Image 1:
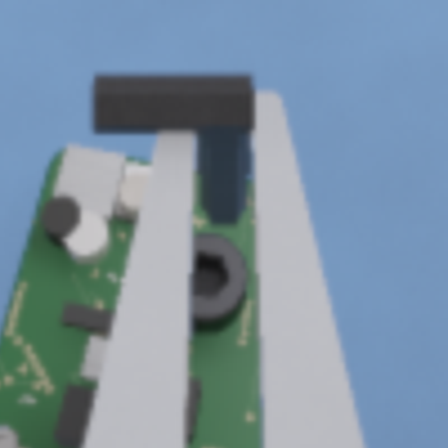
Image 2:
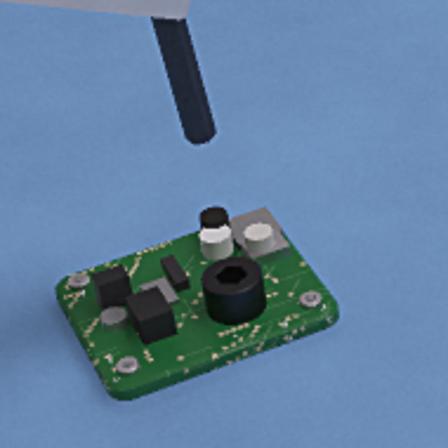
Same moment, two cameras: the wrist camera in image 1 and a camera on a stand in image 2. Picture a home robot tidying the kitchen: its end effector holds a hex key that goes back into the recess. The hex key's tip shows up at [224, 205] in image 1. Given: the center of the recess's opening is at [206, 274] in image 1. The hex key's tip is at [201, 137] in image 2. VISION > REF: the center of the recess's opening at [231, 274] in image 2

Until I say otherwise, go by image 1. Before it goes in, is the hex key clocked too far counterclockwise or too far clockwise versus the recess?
counterclockwise
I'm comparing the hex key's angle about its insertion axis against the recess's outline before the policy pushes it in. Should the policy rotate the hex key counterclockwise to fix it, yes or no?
No.
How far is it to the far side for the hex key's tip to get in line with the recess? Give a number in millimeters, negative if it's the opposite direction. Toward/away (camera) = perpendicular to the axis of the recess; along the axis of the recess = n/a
2.4
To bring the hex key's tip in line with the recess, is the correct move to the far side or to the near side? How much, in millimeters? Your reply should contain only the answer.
2.4 mm to the far side
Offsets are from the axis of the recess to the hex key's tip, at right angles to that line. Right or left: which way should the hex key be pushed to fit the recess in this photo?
It should be pushed to the left.
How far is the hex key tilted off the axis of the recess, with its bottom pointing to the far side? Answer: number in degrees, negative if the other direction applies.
5
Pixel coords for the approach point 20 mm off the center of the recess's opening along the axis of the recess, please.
[206, 231]
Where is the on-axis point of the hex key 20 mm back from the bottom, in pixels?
[224, 160]
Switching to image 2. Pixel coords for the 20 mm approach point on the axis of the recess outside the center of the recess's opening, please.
[218, 198]
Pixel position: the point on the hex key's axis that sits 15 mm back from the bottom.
[184, 76]
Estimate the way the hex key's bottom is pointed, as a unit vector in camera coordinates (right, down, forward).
[0.18, 0.78, 0.59]
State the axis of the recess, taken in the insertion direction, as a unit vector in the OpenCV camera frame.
[0.11, 0.82, 0.57]
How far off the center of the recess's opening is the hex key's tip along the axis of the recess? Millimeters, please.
37.7 mm
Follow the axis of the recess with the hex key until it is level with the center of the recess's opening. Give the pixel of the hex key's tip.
[227, 284]
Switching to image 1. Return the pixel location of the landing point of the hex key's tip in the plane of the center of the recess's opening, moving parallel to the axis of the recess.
[221, 291]
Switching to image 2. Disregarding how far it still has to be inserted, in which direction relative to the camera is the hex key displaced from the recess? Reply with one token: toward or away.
toward
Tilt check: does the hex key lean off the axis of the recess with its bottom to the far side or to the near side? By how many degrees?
2° to the far side
